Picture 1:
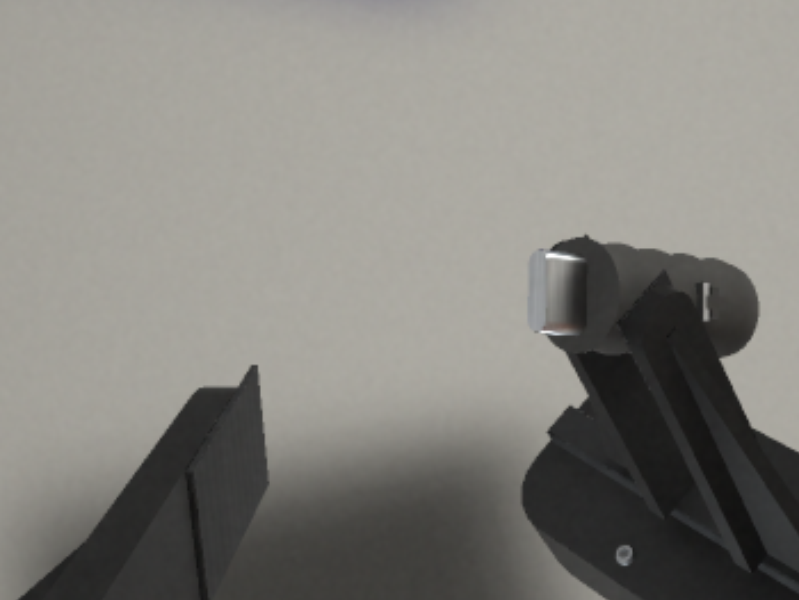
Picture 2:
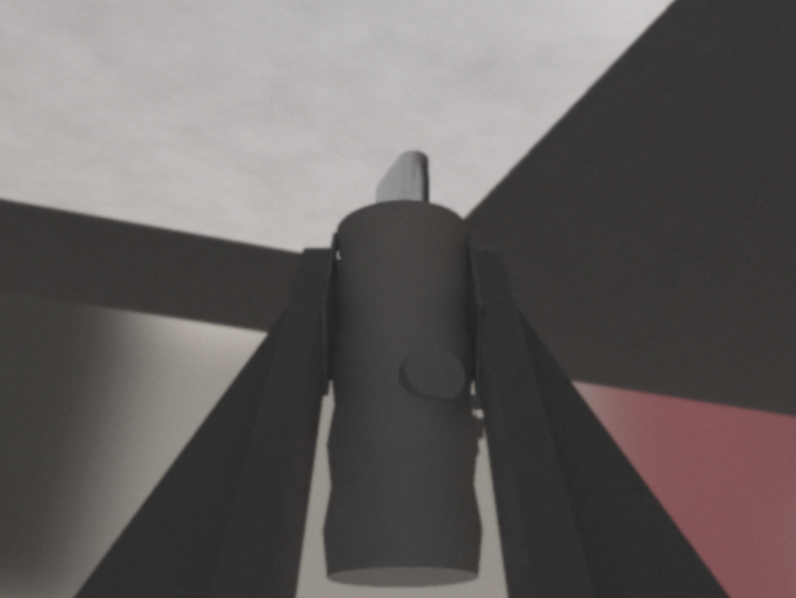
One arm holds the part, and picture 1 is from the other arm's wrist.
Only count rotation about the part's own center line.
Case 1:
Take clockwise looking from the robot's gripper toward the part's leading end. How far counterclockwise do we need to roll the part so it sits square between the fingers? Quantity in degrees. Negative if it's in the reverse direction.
23
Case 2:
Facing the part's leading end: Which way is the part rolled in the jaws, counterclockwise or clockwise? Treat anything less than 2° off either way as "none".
Counterclockwise
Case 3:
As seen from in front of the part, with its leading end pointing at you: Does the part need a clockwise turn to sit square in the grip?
Yes
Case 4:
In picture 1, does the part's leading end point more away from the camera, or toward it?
Toward
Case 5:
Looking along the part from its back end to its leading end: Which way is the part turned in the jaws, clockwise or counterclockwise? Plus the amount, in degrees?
Clockwise, 23°
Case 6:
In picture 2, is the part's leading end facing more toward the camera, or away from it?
Away
